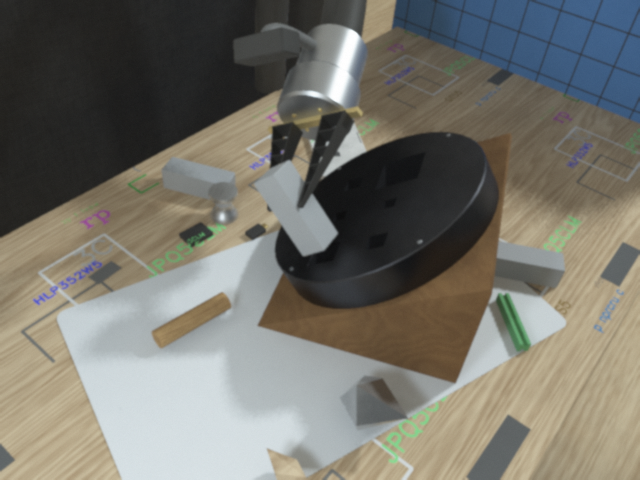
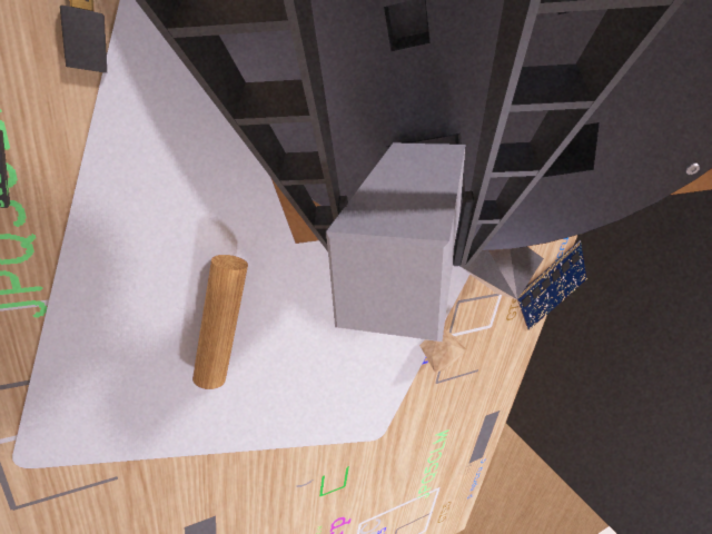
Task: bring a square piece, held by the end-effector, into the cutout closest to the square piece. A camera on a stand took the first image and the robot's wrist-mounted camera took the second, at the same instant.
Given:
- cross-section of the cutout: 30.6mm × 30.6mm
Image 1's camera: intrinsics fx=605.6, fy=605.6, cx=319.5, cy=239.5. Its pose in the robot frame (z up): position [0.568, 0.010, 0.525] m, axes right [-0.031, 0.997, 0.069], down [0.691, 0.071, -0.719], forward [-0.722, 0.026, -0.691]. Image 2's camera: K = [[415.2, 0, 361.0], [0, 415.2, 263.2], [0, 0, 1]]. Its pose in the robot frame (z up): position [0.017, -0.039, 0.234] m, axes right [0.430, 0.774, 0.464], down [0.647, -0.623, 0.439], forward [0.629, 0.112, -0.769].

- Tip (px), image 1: (321, 245)
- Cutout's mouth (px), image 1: (324, 252)
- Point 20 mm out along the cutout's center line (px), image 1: (315, 238)
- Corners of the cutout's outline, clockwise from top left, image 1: (316, 245), (340, 240), (332, 260), (307, 265)
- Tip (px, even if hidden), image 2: (427, 177)
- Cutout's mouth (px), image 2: (427, 173)
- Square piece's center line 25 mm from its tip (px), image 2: (419, 198)
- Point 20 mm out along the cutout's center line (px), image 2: (428, 193)
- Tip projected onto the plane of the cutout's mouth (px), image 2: (426, 169)
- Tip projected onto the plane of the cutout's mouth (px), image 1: (324, 251)

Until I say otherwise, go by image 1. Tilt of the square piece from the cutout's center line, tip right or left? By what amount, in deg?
0.8° right

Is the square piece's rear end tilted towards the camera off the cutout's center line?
No

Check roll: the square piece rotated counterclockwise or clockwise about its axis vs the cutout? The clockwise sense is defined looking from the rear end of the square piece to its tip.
Clockwise

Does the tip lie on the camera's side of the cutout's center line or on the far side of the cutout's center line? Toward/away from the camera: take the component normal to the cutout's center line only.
Far side

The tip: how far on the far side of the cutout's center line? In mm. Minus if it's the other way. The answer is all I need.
2
